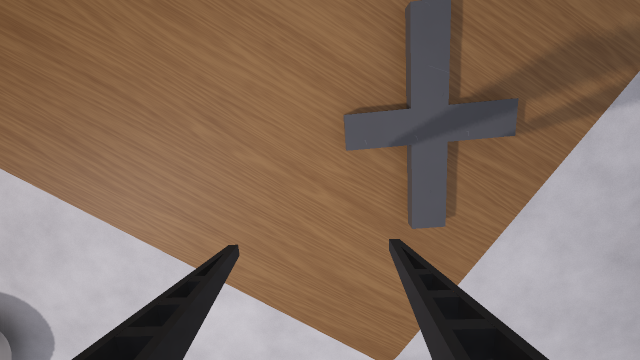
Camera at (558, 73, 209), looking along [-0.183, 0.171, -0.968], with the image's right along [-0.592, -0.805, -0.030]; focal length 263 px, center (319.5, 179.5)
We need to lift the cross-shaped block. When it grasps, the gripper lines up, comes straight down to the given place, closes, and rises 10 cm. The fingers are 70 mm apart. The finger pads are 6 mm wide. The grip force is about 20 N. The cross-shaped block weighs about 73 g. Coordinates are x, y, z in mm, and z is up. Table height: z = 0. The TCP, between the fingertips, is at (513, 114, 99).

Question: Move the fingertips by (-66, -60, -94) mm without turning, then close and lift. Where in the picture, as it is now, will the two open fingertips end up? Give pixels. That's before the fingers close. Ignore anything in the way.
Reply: (383, 212) and (470, 209)

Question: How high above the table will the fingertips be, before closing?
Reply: 6 mm

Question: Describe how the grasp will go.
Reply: It's held firmly, and lifts cleanly.
